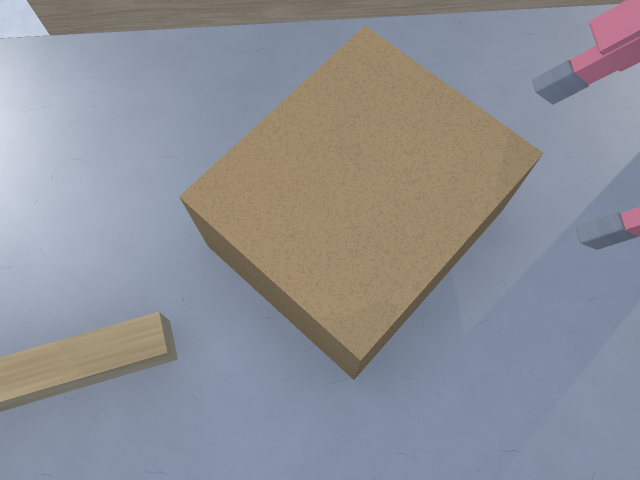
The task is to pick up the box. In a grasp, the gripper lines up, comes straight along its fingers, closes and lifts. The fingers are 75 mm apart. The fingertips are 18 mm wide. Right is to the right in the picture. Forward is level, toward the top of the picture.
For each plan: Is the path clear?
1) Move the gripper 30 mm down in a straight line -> Yes.
